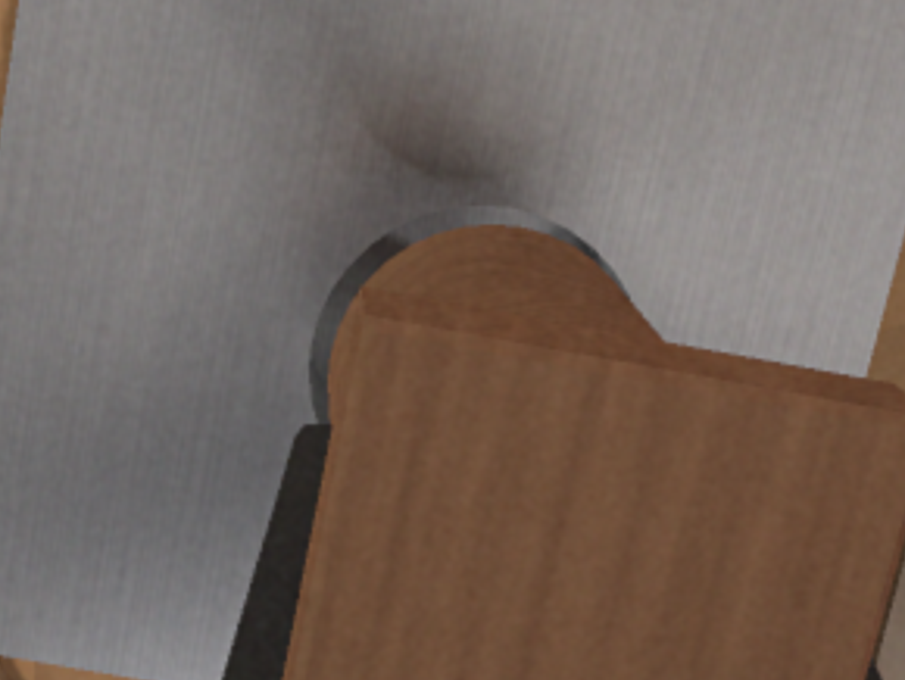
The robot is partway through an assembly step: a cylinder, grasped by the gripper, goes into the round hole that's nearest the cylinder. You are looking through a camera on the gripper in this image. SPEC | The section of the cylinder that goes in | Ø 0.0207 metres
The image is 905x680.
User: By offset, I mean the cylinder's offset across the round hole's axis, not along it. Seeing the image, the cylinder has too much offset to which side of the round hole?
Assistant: The left
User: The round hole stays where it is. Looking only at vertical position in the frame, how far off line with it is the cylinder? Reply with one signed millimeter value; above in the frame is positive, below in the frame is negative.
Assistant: +4.4 mm
